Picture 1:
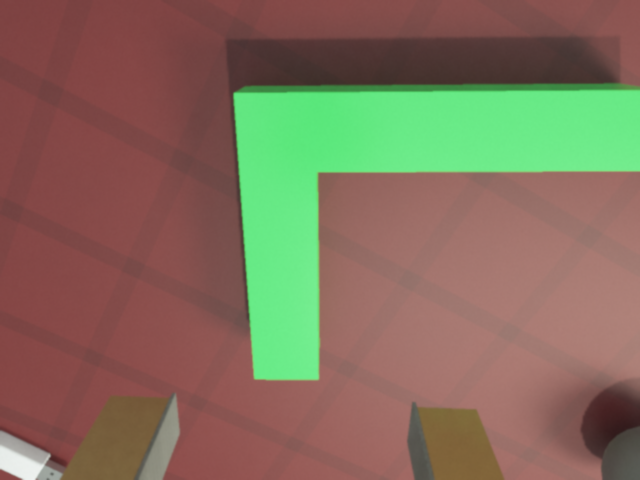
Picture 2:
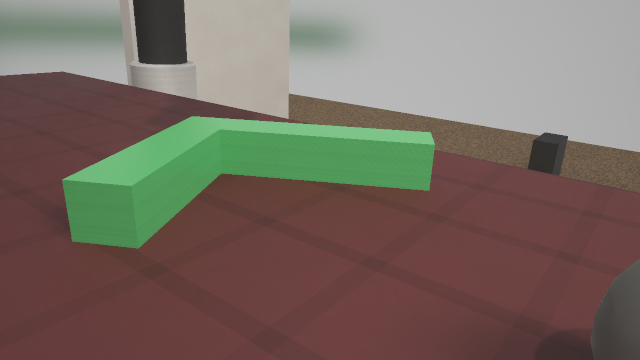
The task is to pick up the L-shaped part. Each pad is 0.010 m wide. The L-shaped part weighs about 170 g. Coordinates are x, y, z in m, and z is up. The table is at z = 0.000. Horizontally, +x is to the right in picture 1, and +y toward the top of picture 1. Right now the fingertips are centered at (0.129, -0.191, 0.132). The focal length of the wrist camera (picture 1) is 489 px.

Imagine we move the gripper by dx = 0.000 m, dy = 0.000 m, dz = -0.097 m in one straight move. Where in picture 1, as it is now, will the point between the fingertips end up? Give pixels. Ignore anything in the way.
(310, 231)

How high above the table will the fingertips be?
0.035 m

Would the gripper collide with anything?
No.

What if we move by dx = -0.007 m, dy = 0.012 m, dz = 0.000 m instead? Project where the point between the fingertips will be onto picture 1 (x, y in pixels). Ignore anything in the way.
(252, 363)

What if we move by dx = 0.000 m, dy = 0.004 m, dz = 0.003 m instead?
(291, 411)

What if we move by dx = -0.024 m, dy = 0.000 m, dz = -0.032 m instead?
(206, 325)

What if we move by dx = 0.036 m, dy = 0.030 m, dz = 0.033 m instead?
(620, 425)

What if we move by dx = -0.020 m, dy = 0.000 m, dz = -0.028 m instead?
(218, 333)
